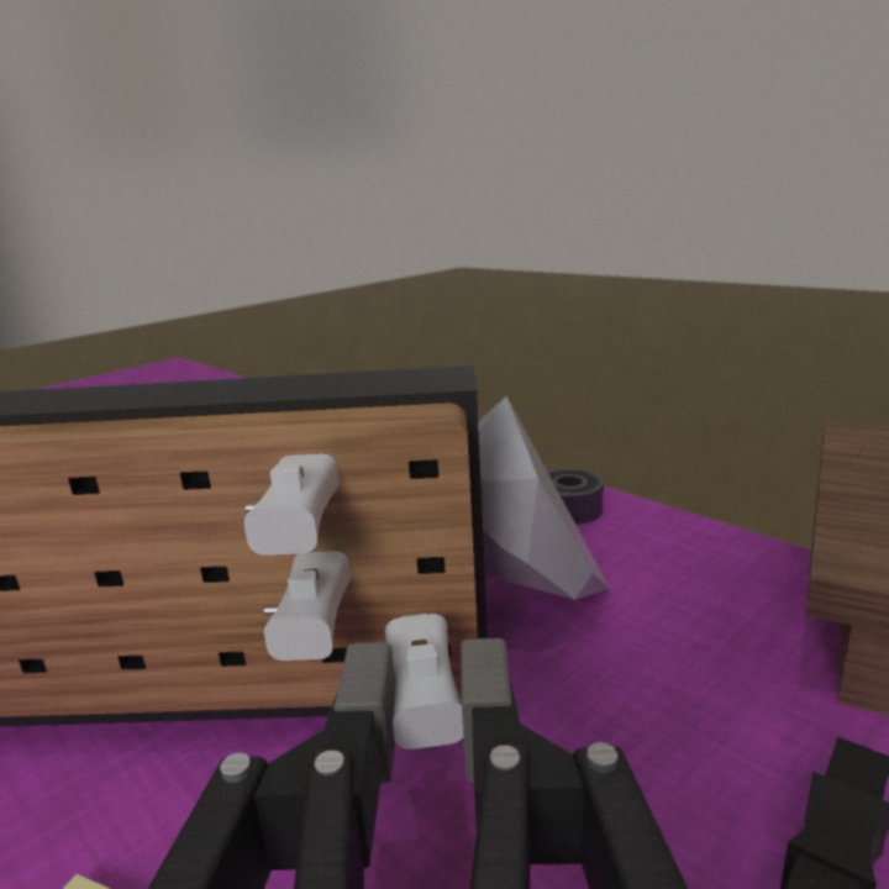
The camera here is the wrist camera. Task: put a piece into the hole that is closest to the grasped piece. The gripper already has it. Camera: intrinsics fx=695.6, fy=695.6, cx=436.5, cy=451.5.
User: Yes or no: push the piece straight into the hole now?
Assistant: No. Tilt the piece's rear end 8° left, pivoting on its tip. Move the piece 2.8 mm right and 8.3 mm towards the camera. Then slide it straight in.
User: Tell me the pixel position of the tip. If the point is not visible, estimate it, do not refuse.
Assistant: [414, 621]
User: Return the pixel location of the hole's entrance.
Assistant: [431, 565]
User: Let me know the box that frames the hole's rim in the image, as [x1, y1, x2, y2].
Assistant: [416, 556, 445, 574]
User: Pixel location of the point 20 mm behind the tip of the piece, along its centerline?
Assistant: [423, 679]
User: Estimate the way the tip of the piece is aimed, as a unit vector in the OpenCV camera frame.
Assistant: [-0.12, -0.38, 0.92]
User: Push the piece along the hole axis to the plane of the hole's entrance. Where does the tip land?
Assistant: [417, 593]
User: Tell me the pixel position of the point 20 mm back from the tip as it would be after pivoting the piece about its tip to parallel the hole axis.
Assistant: [409, 678]
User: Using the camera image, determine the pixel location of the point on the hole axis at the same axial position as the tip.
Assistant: [429, 592]
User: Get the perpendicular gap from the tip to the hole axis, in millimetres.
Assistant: 8.7
